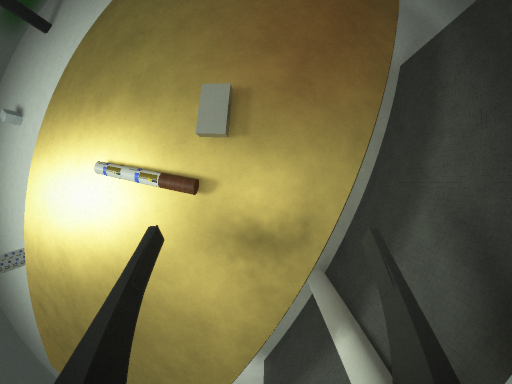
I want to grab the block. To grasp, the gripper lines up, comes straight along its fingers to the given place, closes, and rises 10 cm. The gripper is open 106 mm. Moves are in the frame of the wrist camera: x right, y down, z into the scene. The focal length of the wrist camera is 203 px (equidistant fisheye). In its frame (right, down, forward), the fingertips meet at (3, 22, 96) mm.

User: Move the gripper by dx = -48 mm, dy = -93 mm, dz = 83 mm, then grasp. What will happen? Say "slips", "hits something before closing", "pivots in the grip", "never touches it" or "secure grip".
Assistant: never touches it

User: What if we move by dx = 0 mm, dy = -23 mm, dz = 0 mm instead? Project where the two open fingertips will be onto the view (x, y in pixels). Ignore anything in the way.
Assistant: (160, 188) and (366, 189)

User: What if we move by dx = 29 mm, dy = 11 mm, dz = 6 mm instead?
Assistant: (217, 252) and (397, 245)
